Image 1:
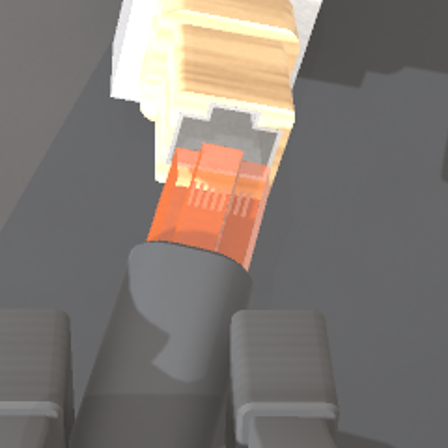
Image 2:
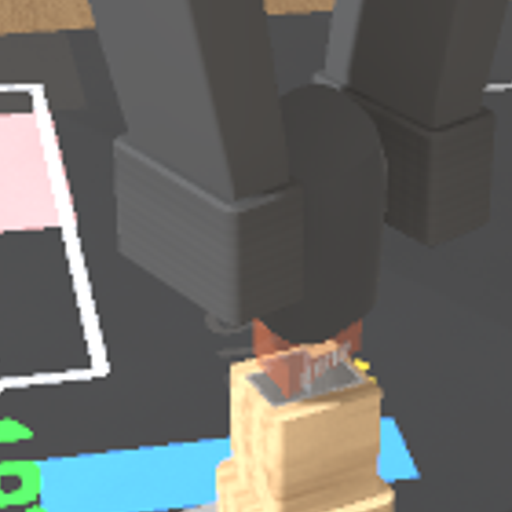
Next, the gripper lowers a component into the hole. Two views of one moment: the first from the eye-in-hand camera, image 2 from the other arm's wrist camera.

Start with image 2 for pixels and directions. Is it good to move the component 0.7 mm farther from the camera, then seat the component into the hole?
Not yet. Swing the component's back end 26 degrees farther from the camera, pivoting on its tip. Turn it 12 degrees clockwise, as seen from its back end. Then make that move, and push it straight in.
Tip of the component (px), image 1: [223, 169]
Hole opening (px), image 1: [223, 147]
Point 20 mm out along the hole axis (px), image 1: [231, 252]
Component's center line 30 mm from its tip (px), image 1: [158, 390]
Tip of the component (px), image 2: [307, 356]
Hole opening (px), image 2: [305, 379]
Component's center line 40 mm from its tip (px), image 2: [313, 160]
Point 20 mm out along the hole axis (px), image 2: [306, 240]
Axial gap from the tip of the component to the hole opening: 3.7 mm
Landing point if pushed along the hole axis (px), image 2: [307, 381]
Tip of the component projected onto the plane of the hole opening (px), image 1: [222, 151]
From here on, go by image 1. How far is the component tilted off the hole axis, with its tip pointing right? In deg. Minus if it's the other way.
17
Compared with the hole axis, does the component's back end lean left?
Yes
